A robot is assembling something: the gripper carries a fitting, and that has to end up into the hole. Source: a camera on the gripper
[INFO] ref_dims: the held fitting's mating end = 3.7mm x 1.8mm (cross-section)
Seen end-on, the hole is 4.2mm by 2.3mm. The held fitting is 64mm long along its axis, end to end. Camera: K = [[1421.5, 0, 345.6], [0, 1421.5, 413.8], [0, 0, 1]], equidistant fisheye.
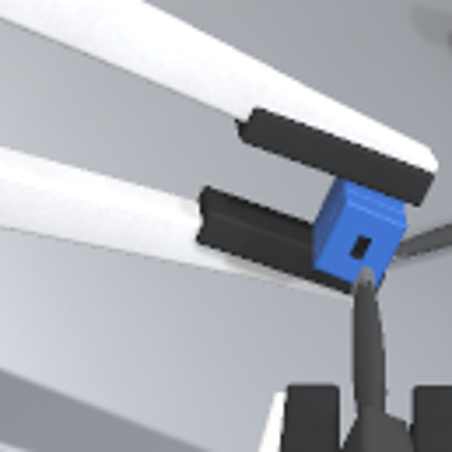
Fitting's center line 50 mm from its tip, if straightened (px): (373, 438)
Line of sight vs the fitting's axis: 23°
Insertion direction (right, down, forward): [-0.02, -0.47, 0.88]
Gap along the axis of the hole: 18 mm

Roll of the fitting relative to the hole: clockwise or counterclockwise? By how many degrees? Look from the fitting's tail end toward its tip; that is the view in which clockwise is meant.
Hard to tell from this view: probably between 30° clockwise and 9° counterclockwise. A closer look or another angle would help.
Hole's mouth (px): (360, 247)
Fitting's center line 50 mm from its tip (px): (373, 439)

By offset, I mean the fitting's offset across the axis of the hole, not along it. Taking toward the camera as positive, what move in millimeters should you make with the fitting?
-2 mm

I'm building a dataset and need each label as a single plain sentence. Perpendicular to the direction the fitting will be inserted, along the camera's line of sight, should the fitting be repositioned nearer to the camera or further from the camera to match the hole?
It should be repositioned further from the camera.
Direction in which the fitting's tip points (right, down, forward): [-0.01, -0.47, 0.88]
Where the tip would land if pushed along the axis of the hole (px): (360, 234)
